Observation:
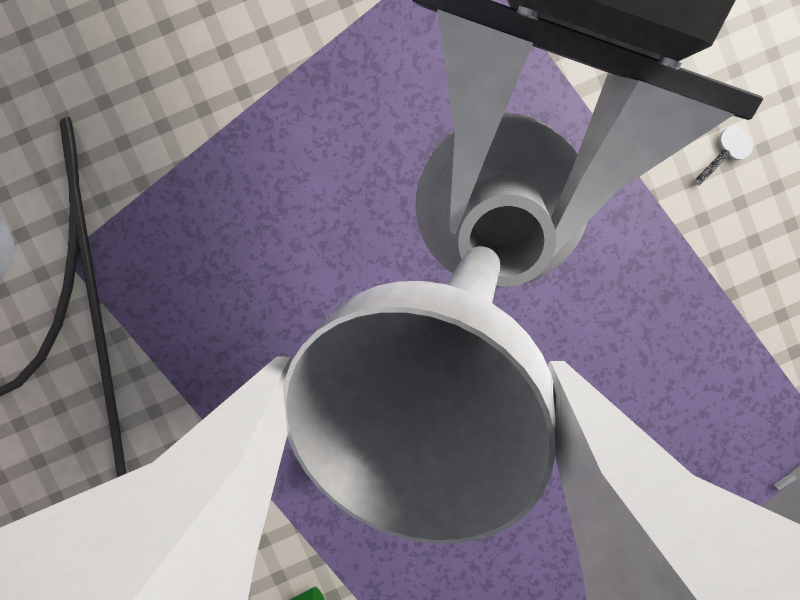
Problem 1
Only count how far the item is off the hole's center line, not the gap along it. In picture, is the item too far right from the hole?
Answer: No
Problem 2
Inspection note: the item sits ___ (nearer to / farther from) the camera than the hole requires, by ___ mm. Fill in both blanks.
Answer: Farther from, 4.0 mm
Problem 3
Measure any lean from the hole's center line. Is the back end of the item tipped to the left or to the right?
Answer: left
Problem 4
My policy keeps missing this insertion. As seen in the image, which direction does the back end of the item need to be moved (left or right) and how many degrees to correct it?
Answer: Right, 8 degrees
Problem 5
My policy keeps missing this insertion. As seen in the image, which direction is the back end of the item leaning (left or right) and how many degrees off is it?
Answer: Left, 8 degrees
